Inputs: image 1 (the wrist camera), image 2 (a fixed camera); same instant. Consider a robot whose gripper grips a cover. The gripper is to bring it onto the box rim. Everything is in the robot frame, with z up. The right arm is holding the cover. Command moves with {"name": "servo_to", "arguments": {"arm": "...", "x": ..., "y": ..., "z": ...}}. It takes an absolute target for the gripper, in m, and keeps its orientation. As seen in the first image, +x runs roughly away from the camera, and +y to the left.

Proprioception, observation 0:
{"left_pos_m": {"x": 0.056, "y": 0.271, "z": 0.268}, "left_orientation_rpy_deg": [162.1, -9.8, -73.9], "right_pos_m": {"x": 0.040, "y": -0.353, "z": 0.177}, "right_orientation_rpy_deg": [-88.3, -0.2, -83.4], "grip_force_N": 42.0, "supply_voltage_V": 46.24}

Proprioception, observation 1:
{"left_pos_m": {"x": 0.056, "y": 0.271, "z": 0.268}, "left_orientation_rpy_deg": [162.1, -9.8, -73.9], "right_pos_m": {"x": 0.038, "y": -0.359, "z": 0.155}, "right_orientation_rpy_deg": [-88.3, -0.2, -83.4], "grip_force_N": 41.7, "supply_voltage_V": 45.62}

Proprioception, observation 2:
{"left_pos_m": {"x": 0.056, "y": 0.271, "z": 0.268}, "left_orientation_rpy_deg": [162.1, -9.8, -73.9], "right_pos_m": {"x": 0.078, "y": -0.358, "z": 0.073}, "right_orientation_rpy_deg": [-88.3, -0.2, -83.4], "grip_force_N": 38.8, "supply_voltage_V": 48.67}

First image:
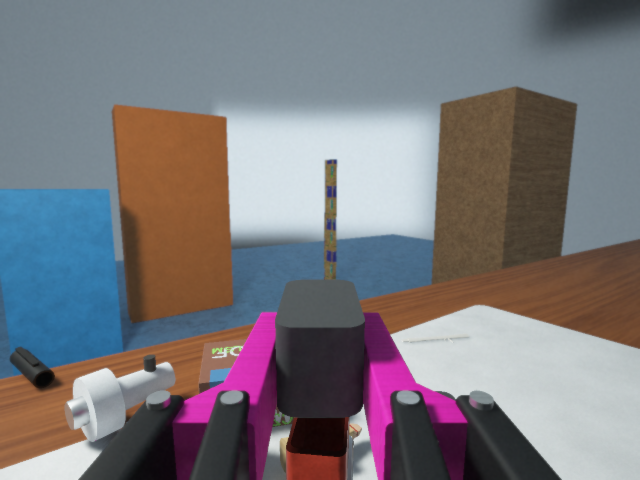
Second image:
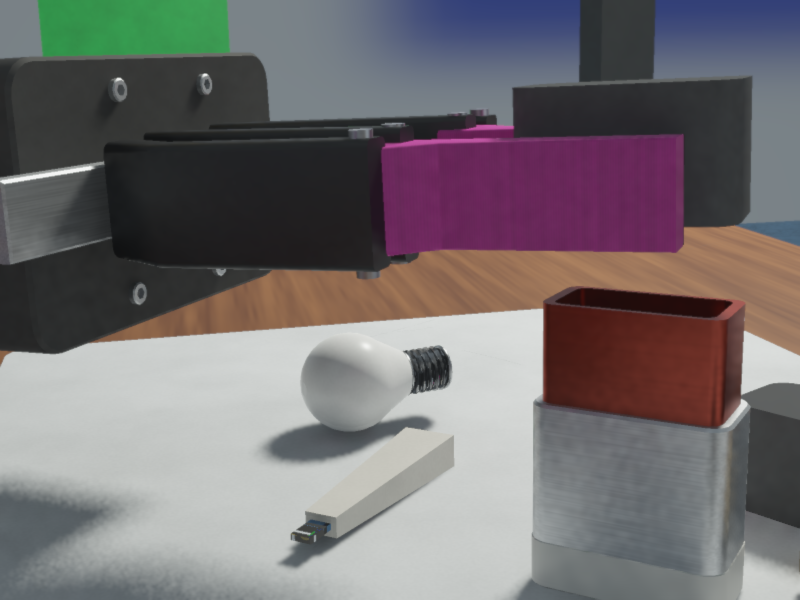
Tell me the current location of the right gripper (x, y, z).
{"x": 0.078, "y": -0.358, "z": 0.073}

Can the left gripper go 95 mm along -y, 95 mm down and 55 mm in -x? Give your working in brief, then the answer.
Now at {"x": 0.056, "y": 0.271, "z": 0.268}
Move by {"x": -0.055, "y": -0.095, "z": -0.095}
x: 0.056 - 0.055 = 0.001
y: 0.271 - 0.095 = 0.176
z: 0.268 - 0.095 = 0.173
So: {"name": "servo_to", "arguments": {"arm": "left", "x": 0.001, "y": 0.176, "z": 0.173}}

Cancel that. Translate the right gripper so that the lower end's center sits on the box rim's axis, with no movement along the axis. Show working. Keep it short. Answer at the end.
Now at {"x": 0.078, "y": -0.358, "z": 0.073}
Move by {"x": 0.003, "y": 0.000, "z": 0.000}
x: 0.078 + 0.003 = 0.081
y: -0.358 + 0.000 = -0.358
z: 0.073 + 0.000 = 0.073
So: {"name": "servo_to", "arguments": {"arm": "right", "x": 0.081, "y": -0.358, "z": 0.073}}
